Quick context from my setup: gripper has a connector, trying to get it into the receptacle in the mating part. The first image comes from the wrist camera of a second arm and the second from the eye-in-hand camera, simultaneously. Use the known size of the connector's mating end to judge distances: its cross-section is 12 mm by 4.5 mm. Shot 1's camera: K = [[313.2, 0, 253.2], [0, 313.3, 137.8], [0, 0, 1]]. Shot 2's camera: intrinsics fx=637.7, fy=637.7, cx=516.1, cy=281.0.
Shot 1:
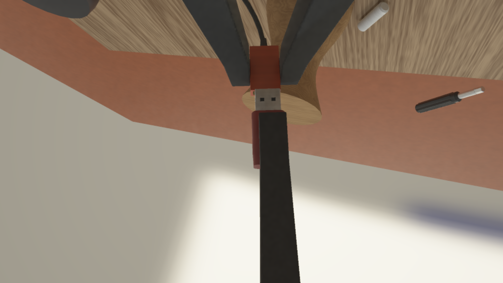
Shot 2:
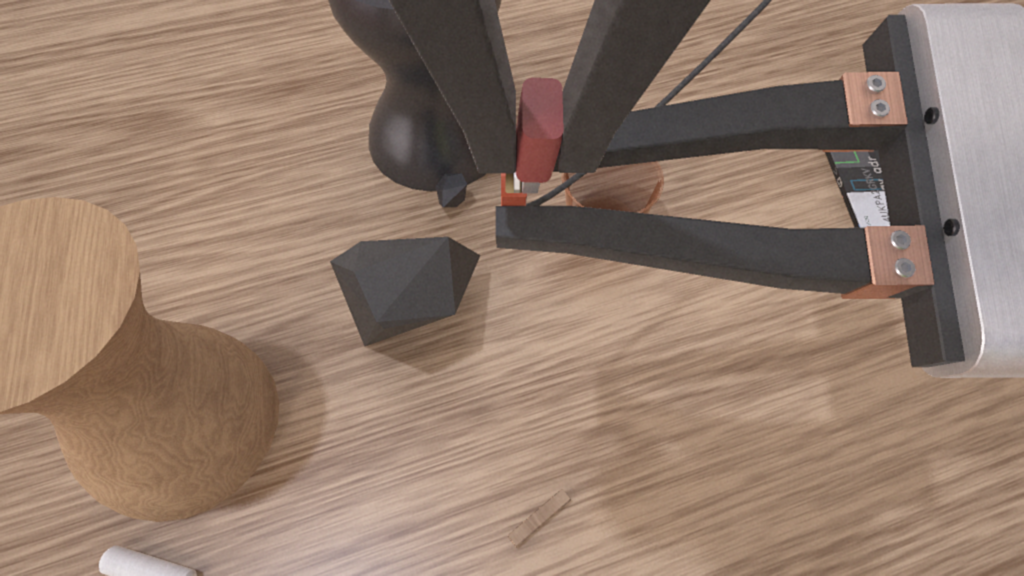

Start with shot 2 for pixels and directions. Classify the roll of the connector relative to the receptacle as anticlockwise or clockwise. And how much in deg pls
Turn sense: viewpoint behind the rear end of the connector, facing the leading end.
0°

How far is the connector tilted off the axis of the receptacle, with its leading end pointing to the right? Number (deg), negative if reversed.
-2

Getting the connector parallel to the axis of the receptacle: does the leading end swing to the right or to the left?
Right

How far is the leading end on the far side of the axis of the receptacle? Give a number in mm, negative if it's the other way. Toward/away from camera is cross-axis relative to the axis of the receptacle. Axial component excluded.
-0.4

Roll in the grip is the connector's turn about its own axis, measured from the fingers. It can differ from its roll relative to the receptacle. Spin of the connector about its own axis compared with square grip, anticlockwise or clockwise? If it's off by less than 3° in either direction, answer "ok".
ok

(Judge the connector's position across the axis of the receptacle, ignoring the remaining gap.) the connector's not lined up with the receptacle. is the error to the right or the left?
to the right

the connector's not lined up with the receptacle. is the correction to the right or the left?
to the left
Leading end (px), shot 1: (267, 90)
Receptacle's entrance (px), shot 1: (265, 92)
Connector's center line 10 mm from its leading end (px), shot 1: (268, 109)
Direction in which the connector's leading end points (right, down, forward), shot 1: [-0.03, -0.95, 0.30]
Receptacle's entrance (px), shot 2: (513, 172)
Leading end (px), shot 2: (529, 173)
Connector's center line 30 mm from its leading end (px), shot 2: (539, 123)
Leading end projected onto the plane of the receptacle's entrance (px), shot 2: (529, 174)
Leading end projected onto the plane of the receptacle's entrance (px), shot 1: (267, 89)
